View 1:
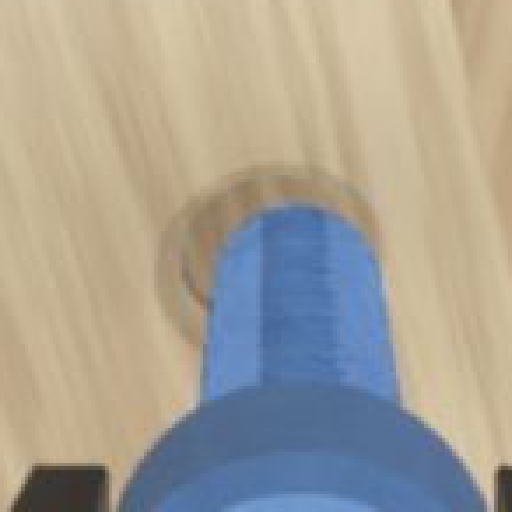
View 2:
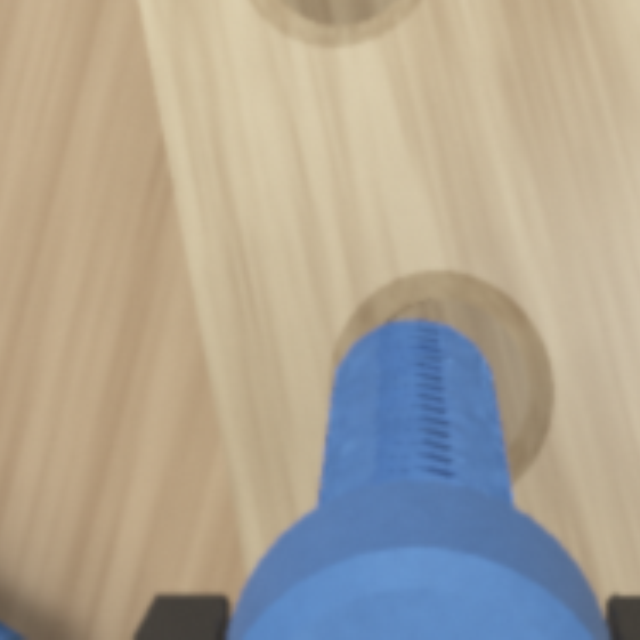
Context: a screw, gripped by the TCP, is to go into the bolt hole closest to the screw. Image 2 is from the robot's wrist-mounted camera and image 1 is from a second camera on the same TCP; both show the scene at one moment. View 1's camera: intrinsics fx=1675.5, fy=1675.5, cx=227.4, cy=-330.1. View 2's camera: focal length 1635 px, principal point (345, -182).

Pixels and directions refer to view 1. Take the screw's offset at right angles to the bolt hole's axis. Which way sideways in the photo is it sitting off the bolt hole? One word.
right

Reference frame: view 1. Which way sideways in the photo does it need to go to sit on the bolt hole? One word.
left

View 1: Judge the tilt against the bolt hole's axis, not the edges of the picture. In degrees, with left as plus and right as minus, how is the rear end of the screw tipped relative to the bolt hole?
+5°

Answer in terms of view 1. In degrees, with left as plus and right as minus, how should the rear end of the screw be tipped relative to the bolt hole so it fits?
-5°

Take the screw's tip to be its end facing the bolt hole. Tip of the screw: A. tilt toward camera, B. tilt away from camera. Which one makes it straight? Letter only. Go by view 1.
A

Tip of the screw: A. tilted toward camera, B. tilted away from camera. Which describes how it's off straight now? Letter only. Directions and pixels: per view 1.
B

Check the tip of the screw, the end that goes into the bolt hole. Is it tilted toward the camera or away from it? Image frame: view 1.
Away from it
